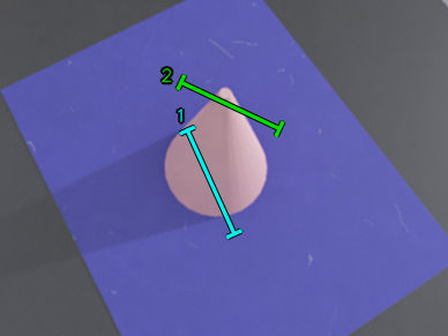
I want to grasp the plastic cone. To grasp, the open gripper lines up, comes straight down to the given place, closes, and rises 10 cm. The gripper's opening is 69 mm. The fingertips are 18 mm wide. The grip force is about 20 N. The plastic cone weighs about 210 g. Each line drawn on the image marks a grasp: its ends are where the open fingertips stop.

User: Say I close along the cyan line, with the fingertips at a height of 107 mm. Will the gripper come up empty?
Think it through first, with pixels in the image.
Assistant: Open fingertips: (187, 130) and (234, 233)
Way in: clear.
Between the pads: nothing. They close 10 mm to the side of it.
Answer: Yes.
